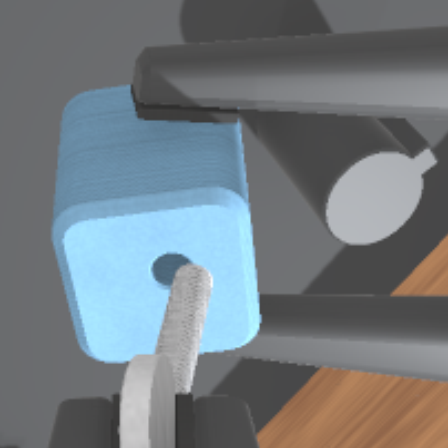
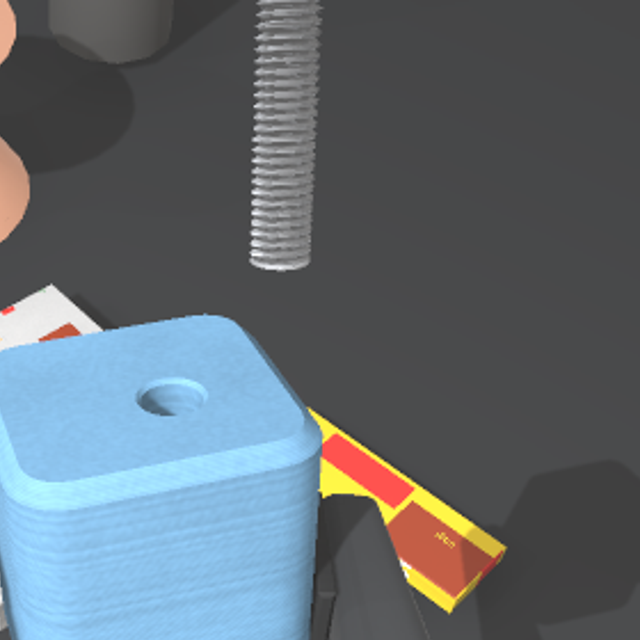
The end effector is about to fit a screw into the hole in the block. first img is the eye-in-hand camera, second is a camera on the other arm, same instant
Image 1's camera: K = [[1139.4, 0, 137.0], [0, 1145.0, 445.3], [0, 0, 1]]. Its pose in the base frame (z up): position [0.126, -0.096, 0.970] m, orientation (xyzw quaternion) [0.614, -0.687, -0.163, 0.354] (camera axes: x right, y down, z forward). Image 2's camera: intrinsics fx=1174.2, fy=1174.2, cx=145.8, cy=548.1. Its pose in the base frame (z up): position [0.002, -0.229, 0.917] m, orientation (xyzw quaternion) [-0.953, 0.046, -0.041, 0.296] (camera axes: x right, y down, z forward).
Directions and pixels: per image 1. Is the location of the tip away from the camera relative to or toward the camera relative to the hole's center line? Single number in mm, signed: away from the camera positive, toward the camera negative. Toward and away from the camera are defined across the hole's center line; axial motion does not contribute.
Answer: -10.4

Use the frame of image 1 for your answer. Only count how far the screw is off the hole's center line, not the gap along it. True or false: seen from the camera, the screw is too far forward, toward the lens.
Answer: True
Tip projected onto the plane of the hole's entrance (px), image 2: (274, 399)
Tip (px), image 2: (279, 262)
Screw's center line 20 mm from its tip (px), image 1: (173, 366)
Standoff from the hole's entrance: 15.6 mm
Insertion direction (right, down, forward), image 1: [0.00, -0.72, 0.69]
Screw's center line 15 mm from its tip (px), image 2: (285, 99)
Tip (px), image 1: (193, 279)

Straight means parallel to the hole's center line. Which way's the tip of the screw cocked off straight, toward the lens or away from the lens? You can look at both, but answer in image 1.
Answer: Away

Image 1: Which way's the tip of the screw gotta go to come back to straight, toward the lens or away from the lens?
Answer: Toward
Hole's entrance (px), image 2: (171, 396)
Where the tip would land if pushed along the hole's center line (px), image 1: (190, 217)
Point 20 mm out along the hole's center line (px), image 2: (166, 218)
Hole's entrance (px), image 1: (171, 271)

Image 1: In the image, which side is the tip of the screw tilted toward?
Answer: Right

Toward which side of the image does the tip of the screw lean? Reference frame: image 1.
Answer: Right

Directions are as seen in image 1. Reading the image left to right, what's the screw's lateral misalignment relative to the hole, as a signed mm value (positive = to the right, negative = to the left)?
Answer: +3.3 mm
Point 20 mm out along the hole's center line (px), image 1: (174, 353)

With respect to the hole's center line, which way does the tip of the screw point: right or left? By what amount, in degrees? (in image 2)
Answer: 0.6° left
